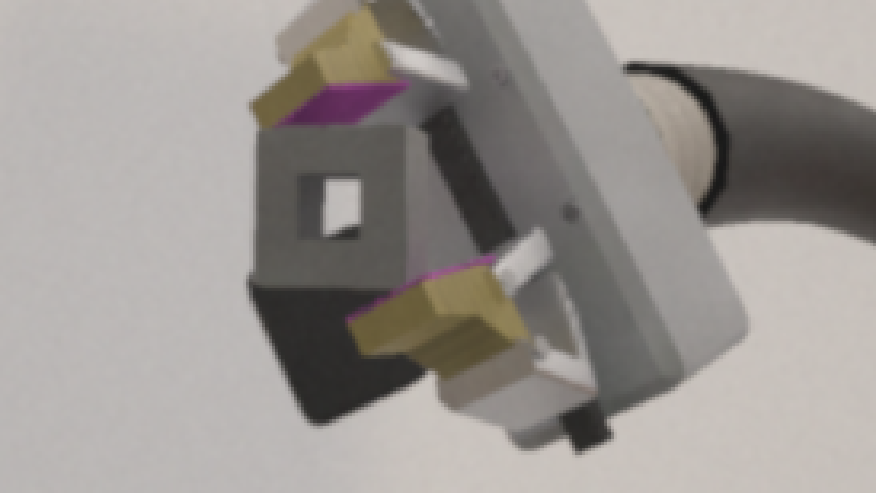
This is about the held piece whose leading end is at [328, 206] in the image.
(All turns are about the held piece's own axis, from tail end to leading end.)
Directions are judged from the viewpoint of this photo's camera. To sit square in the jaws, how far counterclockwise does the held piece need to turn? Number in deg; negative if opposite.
26.9

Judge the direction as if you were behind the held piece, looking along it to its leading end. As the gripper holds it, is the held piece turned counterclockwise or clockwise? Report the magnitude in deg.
26.9° counterclockwise

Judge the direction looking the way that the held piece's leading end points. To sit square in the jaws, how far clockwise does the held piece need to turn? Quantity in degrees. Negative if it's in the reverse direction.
26.9

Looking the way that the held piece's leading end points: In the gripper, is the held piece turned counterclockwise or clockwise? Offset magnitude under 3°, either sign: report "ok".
counterclockwise
